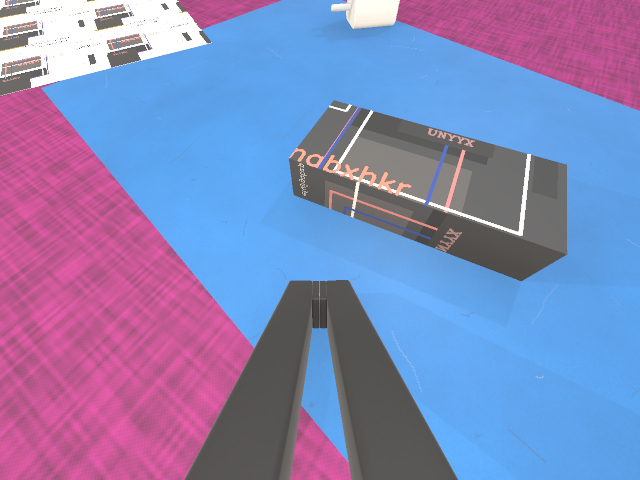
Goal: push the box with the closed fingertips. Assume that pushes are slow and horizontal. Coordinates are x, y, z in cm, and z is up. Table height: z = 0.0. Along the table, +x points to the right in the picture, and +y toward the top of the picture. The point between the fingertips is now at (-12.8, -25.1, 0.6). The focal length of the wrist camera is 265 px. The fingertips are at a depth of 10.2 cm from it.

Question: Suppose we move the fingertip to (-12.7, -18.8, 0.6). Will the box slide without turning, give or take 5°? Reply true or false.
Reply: false
